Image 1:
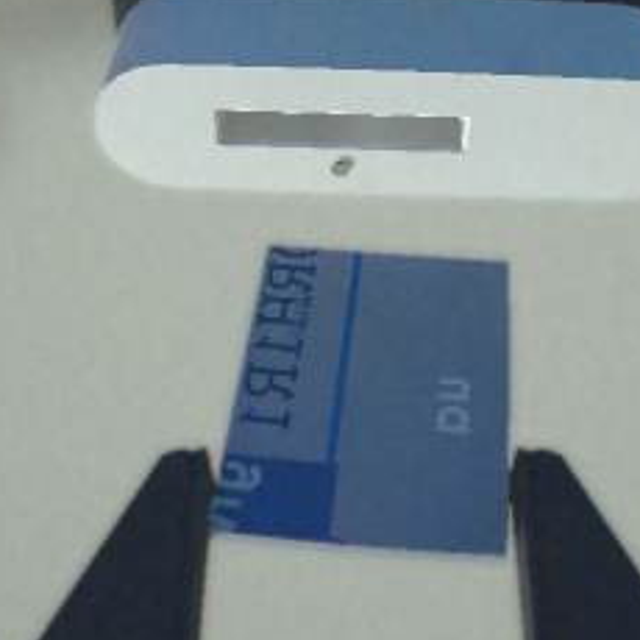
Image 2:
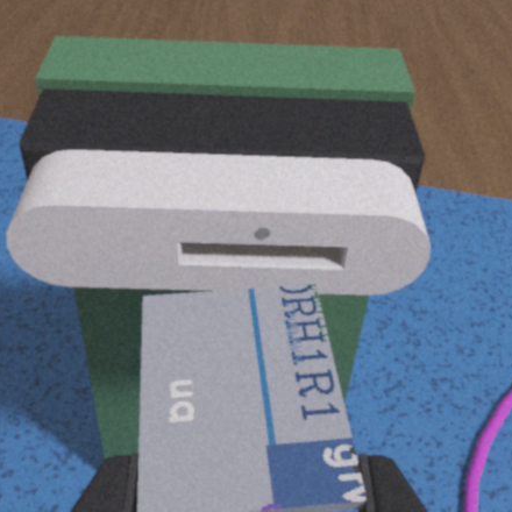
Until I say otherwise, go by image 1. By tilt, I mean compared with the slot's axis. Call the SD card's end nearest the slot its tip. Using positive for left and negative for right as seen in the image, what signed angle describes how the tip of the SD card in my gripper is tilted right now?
-6°
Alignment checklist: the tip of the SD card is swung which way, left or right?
right
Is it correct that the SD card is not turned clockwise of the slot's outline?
Yes
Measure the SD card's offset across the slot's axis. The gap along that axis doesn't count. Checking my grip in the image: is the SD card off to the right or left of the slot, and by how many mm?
Right, 4.7 mm
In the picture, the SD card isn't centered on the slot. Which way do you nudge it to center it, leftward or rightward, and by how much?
Leftward, 4.7 mm
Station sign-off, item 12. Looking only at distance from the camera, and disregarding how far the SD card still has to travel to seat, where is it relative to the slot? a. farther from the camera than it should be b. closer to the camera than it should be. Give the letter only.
a
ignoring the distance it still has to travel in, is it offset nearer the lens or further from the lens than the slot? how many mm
further from the lens, 5.2 mm
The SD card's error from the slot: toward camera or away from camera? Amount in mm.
Away from camera, 5.2 mm.
